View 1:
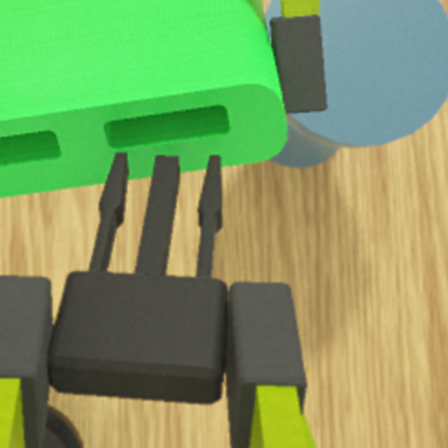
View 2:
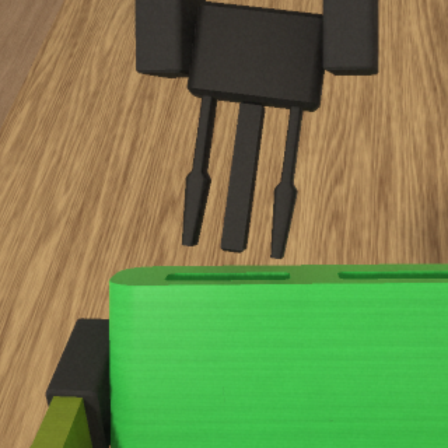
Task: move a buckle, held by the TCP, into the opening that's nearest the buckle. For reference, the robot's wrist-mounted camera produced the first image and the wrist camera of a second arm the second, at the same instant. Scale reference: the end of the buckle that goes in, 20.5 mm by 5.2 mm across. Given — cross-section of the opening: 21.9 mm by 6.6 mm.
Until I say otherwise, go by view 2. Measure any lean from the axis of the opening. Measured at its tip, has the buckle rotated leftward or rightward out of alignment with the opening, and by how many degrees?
Leftward, 8°
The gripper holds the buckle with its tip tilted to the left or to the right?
The tip is tilted to the left.
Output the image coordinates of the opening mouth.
x=228, y=276
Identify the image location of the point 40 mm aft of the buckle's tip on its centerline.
x=262, y=36
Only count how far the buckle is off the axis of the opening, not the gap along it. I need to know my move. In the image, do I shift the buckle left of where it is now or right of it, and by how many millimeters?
Left of it, 0.9 mm
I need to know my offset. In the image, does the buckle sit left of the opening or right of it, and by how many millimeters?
Right of it, 0.9 mm
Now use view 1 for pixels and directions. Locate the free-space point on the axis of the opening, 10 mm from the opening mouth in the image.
x=167, y=163
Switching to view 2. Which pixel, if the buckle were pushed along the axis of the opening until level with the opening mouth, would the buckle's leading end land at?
x=233, y=270
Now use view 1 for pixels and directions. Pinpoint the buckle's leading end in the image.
x=168, y=164
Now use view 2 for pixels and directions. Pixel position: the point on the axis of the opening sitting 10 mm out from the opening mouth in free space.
x=227, y=220
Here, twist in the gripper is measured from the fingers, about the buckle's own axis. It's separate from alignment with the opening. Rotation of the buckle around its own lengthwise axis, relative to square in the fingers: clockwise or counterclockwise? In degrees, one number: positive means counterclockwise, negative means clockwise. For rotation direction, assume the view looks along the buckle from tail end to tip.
+5
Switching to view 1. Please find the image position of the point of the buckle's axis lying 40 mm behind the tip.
x=136, y=357
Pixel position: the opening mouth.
x=166, y=128
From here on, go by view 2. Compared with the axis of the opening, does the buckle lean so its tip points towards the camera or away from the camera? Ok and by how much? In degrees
towards, 3°
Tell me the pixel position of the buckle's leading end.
x=233, y=251
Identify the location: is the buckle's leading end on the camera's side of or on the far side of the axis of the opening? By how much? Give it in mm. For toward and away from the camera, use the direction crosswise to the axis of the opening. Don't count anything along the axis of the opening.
far side, 5.1 mm
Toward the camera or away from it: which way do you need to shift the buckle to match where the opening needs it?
Toward
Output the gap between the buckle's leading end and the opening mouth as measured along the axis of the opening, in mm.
3.6 mm
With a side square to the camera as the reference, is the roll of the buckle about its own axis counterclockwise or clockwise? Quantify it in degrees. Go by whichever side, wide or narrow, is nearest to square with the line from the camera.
clockwise, 9°
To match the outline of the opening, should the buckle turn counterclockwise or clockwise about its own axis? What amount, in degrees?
counterclockwise, 7°
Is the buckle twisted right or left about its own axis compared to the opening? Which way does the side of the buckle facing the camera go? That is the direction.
left
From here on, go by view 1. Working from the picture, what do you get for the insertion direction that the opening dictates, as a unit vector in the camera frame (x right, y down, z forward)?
[0.02, -0.52, 0.85]
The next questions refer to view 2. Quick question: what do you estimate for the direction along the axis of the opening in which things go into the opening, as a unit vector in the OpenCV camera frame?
[0.00, 1.00, 0.03]
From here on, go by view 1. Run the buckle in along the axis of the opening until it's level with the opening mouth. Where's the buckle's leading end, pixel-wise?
x=168, y=151
